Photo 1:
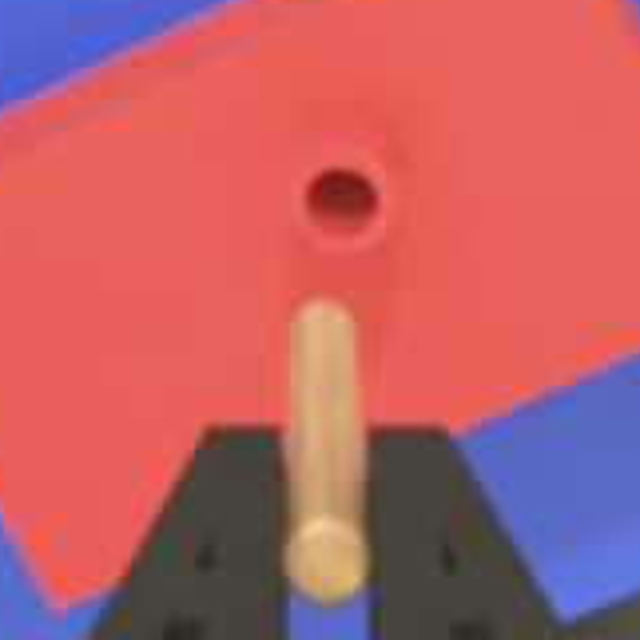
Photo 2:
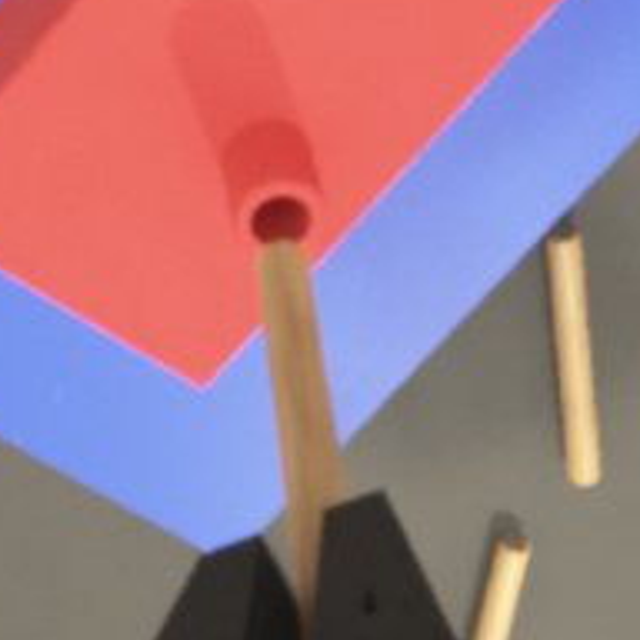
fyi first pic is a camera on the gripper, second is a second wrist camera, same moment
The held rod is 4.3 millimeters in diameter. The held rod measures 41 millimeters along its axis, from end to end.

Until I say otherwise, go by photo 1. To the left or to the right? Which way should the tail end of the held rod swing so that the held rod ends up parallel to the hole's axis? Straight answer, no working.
Left

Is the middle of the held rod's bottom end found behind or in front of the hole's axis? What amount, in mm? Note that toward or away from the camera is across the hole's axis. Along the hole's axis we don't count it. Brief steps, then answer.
Photo 1: leading end at (323, 331), hole at (341, 202)
Photo 2: leading end at (281, 257), hole at (280, 222)
Let g be the gap along the axis, d the offset away from photo 1's camera, and s the offset to the right in photo 1
s ≈ 0.3 mm
In photo 1 it looks 8.7 mm out along the axis: 0.36 g + 0.93 d = 8.7
In photo 2 it looks 2.7 mm out along the axis: 0.56 g - 0.83 d + 0.04 s = 2.7
Solving: g = 11.9 mm, d = 4.8 mm
Answer: Behind, 4.8 mm

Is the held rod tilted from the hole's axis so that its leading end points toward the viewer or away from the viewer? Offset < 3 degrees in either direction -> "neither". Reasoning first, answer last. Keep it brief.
If it were straight, the held rod would be seen about 24° from end-on
It's seen about 16° from end-on
Its tail end leans 24 - 16 = 8° toward the viewer, so its leading end points away from the viewer
Answer: Away
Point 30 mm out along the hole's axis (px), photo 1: (308, 384)
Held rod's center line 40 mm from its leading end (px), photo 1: (326, 559)
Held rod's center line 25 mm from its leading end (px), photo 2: (318, 513)
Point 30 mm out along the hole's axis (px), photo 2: (331, 454)
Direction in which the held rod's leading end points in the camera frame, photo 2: [-0.09, -0.53, 0.84]
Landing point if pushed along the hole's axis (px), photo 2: (264, 178)
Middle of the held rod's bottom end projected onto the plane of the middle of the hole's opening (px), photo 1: (335, 263)

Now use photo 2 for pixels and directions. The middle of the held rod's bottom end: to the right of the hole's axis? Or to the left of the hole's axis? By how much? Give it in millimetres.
Left, 0.6 mm

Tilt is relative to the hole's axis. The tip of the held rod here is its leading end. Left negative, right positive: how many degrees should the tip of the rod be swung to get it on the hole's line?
-3°

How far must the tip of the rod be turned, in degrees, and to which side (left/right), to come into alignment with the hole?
3 degrees, left
